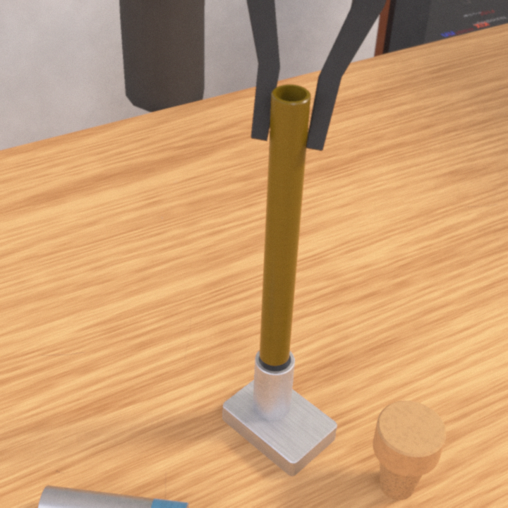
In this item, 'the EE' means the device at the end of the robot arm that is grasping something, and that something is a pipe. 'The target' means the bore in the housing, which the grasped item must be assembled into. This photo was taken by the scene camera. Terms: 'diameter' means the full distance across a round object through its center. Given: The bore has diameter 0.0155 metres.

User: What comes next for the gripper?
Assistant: It's lined up and straight, so push it straight in.
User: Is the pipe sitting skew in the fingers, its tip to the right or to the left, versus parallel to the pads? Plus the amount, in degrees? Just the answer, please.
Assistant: 6° right
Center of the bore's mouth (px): [274, 359]
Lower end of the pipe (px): [274, 354]
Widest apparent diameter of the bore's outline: 33 px
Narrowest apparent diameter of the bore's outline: 24 px
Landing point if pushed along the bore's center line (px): [274, 359]
